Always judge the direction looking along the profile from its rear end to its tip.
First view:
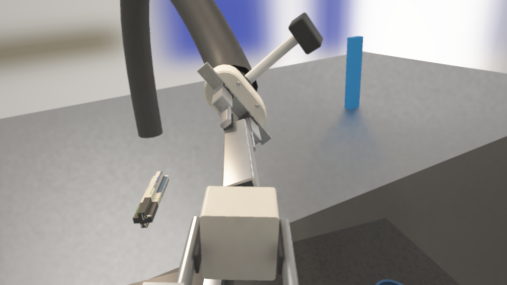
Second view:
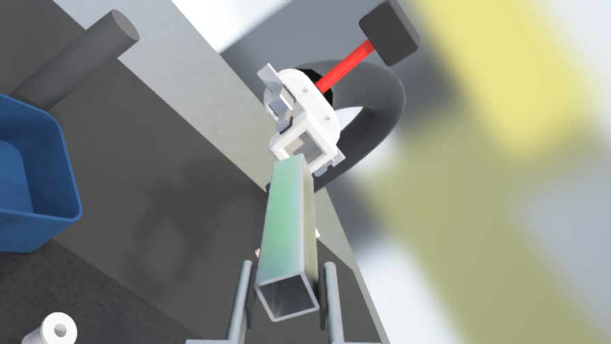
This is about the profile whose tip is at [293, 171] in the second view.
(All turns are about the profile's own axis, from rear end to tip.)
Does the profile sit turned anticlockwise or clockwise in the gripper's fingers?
anticlockwise

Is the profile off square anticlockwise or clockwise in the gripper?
anticlockwise
